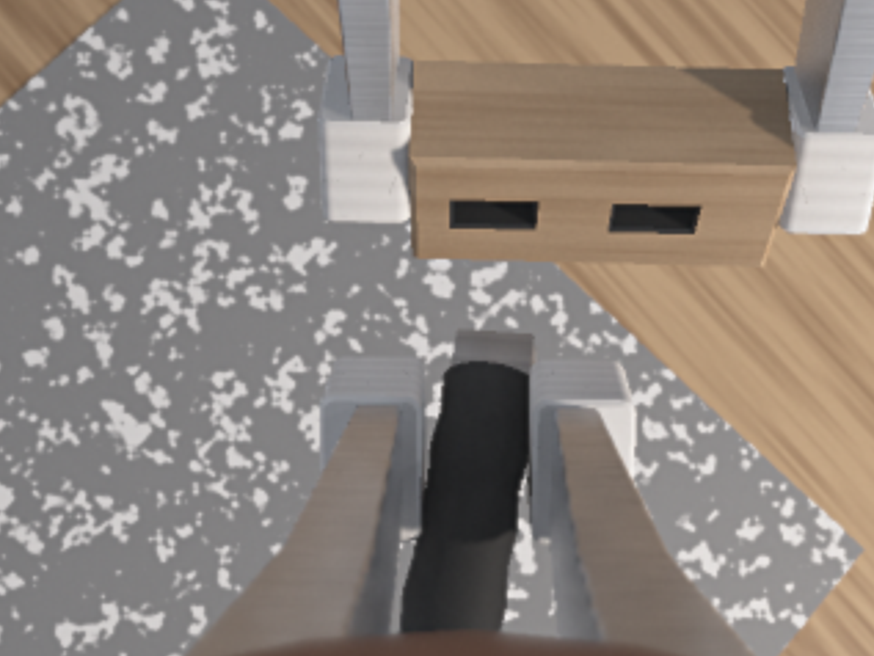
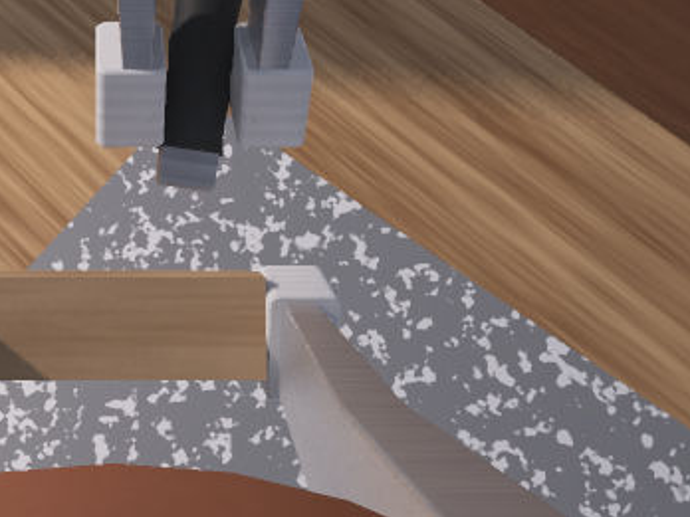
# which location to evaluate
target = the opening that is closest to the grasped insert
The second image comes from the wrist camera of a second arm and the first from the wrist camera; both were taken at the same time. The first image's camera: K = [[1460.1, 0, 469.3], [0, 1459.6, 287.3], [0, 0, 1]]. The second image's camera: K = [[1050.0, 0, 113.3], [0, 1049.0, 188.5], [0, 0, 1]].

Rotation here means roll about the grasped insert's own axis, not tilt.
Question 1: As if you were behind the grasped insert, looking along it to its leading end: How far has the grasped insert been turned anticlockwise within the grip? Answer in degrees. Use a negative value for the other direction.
6

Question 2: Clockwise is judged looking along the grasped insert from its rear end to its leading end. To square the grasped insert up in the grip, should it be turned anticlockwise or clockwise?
clockwise

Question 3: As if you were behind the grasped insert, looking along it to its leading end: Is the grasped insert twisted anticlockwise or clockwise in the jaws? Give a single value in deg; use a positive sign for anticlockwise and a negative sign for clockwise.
6
